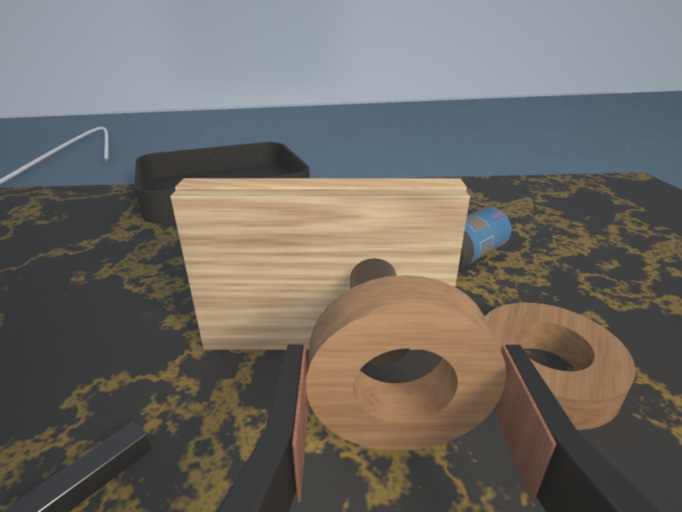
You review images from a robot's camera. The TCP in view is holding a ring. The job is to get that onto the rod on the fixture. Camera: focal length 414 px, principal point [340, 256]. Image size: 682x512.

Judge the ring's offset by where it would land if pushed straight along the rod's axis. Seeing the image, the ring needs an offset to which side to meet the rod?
The left

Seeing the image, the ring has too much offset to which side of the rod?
The right

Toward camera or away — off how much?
1.7 mm away from the camera.
